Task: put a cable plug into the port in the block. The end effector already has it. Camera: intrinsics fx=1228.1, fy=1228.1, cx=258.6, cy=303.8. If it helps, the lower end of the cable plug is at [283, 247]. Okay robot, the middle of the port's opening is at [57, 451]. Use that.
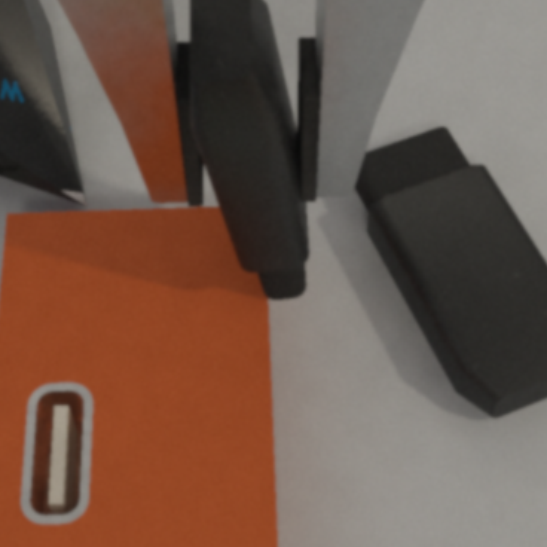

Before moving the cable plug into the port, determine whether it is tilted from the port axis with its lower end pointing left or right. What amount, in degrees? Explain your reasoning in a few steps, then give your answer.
Lower end at [283, 247]
30 mm back along its center line: [246, 120]
If it were straight, that would be at [283, 115]
The difference has a component of 36.7 px left
At about 8.04 px/mm, that's 36.7 / 8.04 = 4.6 mm
Its upper end leans asin(4.6 / 30) = 9° that way, so its lower end points right
Answer: 9° right

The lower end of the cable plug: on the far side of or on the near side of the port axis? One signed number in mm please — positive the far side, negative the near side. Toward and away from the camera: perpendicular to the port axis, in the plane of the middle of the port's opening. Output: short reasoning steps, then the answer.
Lower end at [283, 247], port at [57, 451]
Gap along the axis ≈ 0.7 mm
Pushed straight in, it lands at [283, 250]
Its miss has a component of 163.0 px to the far side
Scale that way ≈ 6.3 px/mm
Offset = 163.0 / 6.3 = 25.9 mm
Answer: 25.9

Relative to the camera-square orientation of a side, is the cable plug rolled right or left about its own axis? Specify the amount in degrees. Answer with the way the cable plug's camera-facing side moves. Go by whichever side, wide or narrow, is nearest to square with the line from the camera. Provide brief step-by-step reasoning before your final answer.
Across its lower end, its midline runs from [261, 250] to [304, 245]
Square to the camera, that would run from [262, 253] to [303, 241]
So it's rolled about 11° left
Answer: 11° left
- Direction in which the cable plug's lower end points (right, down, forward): [0.17, 0.49, 0.86]
